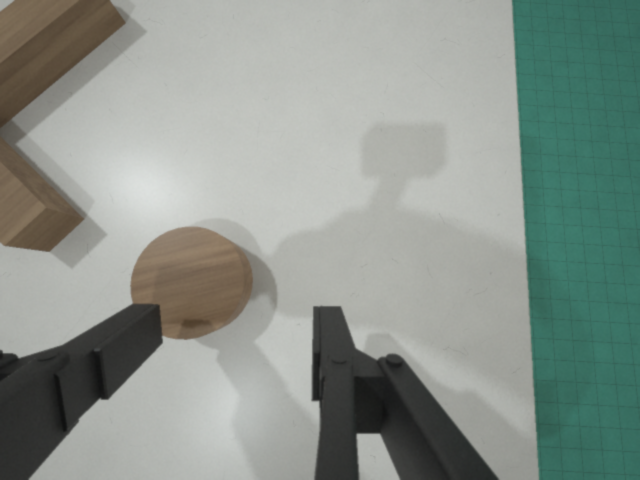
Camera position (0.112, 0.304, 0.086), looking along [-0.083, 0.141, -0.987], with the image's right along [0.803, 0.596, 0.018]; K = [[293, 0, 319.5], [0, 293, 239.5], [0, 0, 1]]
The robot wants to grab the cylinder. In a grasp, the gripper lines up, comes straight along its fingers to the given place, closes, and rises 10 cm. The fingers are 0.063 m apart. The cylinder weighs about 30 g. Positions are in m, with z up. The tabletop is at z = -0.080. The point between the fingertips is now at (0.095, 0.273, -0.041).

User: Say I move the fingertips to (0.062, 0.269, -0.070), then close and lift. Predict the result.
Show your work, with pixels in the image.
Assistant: Open fingertips: (137, 284) and (259, 285)
Their height above the table: 0.010 m
Way in: clear.
The fingers overlap it by 0.015 m from their tips.
Width at the pads: 0.054 m
Once gripped, the pads press on it head-on.
Weight: about 30 g
Center of mass: (196, 281)
The pads can hold that.
Answer: It's held firmly, and lifts cleanly.

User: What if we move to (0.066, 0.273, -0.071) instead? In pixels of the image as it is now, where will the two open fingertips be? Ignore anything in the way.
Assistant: (149, 283) and (270, 285)

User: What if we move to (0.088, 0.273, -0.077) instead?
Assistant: (186, 308) and (303, 309)
